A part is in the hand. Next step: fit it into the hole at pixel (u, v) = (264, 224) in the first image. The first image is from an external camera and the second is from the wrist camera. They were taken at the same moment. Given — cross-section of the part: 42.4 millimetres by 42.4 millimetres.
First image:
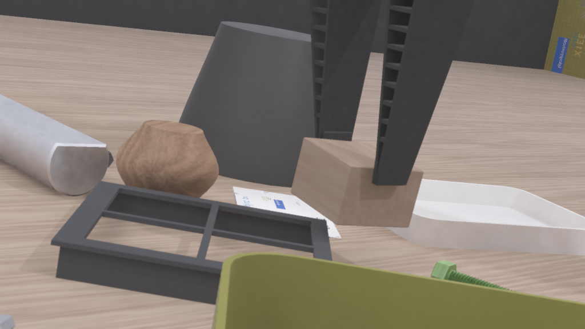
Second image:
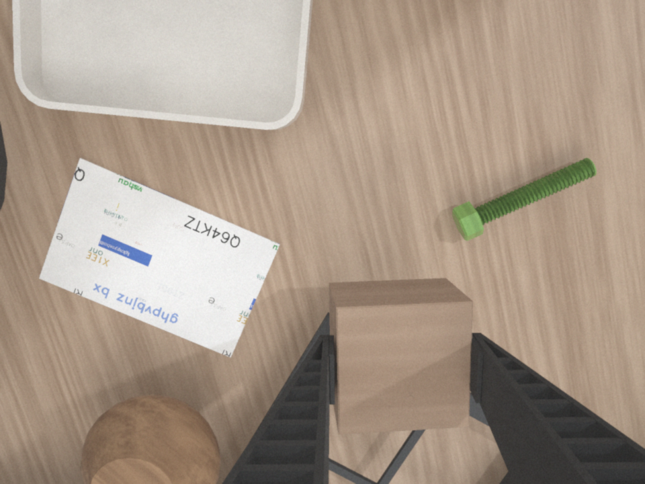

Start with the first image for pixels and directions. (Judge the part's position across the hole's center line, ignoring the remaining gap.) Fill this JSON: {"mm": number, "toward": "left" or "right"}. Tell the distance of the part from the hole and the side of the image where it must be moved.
{"mm": 38.4, "toward": "left"}
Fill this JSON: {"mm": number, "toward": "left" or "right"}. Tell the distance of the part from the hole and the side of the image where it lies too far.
{"mm": 38.4, "toward": "right"}
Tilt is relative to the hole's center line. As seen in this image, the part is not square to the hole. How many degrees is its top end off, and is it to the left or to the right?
3 degrees, to the right
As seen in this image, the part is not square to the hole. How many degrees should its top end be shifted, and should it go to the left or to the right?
3 degrees, to the left
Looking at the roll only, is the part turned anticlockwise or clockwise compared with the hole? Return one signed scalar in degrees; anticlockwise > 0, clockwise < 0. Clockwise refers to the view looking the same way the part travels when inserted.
31
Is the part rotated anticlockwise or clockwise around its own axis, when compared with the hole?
Anticlockwise
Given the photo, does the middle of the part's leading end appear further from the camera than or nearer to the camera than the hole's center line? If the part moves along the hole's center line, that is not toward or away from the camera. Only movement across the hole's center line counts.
Further
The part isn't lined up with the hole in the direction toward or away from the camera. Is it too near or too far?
Too far
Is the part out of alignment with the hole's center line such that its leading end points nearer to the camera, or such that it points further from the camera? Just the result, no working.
Further
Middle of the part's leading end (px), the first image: (348, 210)
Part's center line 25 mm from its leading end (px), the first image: (361, 161)
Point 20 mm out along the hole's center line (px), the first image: (271, 184)
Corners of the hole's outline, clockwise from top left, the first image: (219, 205), (311, 221), (313, 246), (212, 228)
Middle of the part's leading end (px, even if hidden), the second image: (387, 335)
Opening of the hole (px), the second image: (357, 417)
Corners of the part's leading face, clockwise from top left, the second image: (329, 283), (444, 278), (441, 385), (332, 391)
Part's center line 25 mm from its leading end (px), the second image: (402, 364)
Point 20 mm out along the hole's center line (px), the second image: (360, 446)
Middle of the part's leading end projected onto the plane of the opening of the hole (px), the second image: (384, 324)
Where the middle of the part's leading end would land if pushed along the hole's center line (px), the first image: (344, 233)
